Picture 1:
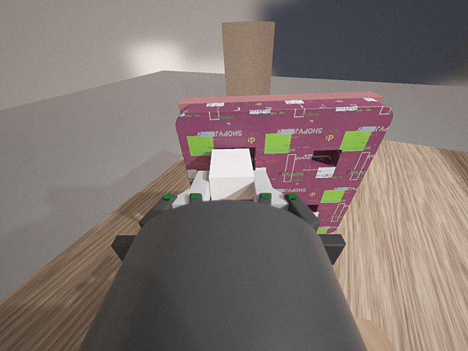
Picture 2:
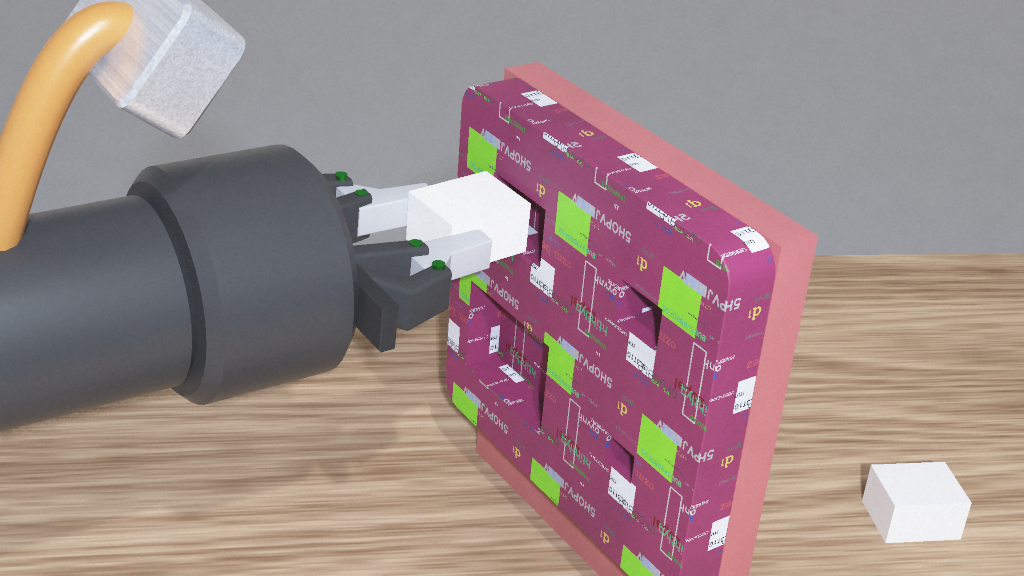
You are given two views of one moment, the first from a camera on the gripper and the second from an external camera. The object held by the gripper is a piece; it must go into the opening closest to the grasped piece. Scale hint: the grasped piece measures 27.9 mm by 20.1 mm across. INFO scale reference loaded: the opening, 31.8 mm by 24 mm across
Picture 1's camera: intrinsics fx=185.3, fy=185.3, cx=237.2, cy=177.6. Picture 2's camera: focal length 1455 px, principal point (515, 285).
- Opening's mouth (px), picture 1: (235, 161)
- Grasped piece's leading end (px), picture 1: (230, 160)
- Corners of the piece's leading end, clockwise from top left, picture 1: (212, 149), (248, 148), (248, 169), (214, 170)
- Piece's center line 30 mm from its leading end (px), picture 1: (231, 184)
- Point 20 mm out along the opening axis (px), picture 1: (235, 176)
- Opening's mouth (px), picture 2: (516, 221)
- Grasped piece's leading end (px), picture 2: (505, 210)
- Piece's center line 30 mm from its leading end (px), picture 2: (438, 229)
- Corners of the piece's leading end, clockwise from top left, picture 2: (486, 170), (530, 203), (525, 251), (482, 217)
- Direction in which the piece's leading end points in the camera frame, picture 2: [0.80, -0.26, 0.54]
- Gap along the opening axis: 3 mm
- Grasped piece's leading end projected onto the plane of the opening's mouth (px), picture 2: (512, 209)
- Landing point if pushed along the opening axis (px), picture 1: (231, 158)
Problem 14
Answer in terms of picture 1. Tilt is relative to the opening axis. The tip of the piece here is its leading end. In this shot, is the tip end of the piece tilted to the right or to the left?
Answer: It's tilted to the left.
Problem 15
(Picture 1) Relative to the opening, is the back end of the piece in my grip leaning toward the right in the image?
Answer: Yes
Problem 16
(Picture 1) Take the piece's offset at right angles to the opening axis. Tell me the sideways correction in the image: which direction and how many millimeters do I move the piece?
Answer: Right, 3 mm
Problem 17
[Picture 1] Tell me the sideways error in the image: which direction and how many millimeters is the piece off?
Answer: Left, 3 mm
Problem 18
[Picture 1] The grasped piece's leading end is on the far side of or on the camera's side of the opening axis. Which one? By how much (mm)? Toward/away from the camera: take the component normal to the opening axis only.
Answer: Camera's side, 3 mm
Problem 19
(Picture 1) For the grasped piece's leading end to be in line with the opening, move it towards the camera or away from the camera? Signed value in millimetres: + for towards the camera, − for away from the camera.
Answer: -3
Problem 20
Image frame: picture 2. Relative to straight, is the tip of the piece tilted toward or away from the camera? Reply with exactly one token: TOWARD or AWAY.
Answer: AWAY
